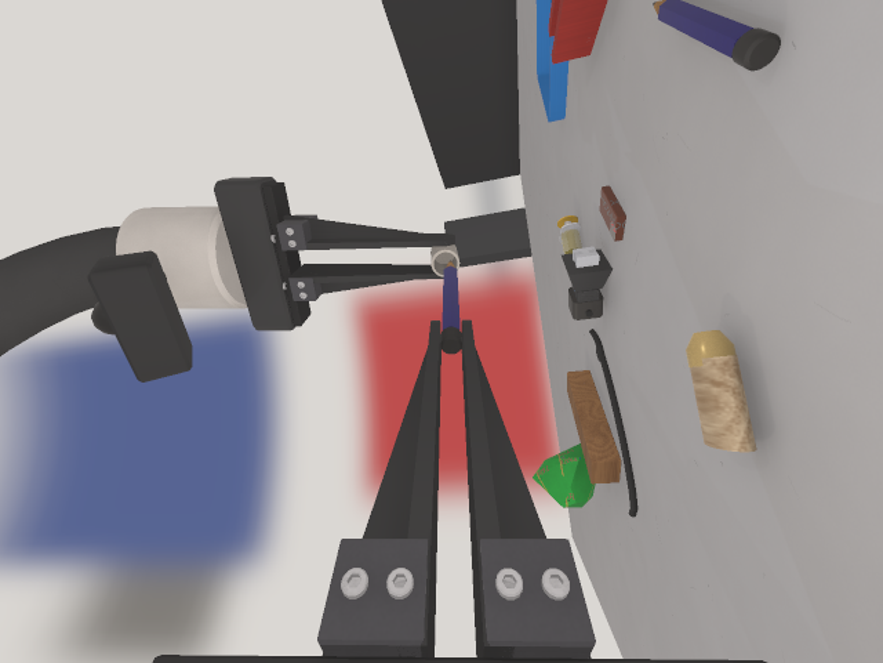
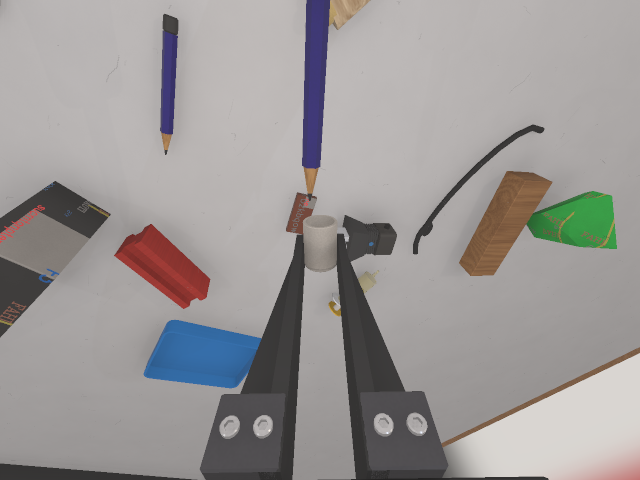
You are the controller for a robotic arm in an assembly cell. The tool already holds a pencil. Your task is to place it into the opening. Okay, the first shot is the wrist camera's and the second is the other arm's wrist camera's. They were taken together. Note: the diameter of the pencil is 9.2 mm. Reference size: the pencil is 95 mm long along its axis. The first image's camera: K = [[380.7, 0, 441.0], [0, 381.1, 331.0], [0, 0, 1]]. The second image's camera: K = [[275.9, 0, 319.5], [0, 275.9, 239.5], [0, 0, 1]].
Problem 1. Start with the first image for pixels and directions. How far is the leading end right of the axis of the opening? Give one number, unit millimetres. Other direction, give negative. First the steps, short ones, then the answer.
Leading end at (450, 260), opening at (445, 263)
Gap along the axis ≈ 10.8 mm
Pushed straight in, it lands at (449, 255)
Its miss has a component of 5.1 px right
Scale that way ≈ 1.52 px/mm
Offset = 5.1 / 1.52 = 3.4 mm
So: 3.4

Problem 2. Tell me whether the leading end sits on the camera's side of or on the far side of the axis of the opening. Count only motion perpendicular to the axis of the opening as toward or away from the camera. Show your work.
The first image: leading end at (450, 260), opening at (445, 263)
The second image: leading end at (309, 200), opening at (320, 221)
Let g be the gap along the axis, d the offset away from the first image's camera, and s the offset to the right in the first image
s ≈ 3.4 mm
In the first image it looks -1.4 mm out along the axis: 0.31 g + 0.95 d - 0.02 s = -1.4
In the second image it looks 10.9 mm out along the axis: 0.92 g + 0.06 d + 0.39 s = 10.9
Solving: g = 10.7 mm, d = -4.9 mm
So: camera's side

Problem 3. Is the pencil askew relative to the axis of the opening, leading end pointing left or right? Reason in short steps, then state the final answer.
Leading end at (450, 260)
50 mm back along its center line: (450, 297)
If it were straight, that would be at (455, 290)
The difference has a component of 6.1 px left
At about 1.94 px/mm, that's 6.1 / 1.94 = 3.1 mm
Its back end leans asin(3.1 / 50) = 4° that way, so its leading end points right
So: right

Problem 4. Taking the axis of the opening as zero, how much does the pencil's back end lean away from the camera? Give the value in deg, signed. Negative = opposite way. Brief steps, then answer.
Leading end at (450, 260)
50 mm back along its center line: (450, 297)
If it were straight, that would be at (455, 290)
The difference has a component of 5.8 px away from the camera
At about 1.8 px/mm, that's 5.8 / 1.8 = 3.2 mm
Its back end leans asin(3.2 / 50) = 4° that way, so its leading end points towards the camera
So: 4
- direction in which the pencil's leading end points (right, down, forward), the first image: [0.01, -0.53, 0.85]
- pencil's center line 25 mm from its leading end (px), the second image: (311, 153)
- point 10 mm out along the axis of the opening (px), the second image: (319, 203)
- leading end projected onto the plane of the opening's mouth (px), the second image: (310, 219)

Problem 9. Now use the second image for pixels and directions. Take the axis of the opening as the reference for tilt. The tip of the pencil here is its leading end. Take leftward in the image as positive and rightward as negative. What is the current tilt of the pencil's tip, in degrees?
4°

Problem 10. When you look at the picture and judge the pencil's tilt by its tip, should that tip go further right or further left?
The tip should go further right.
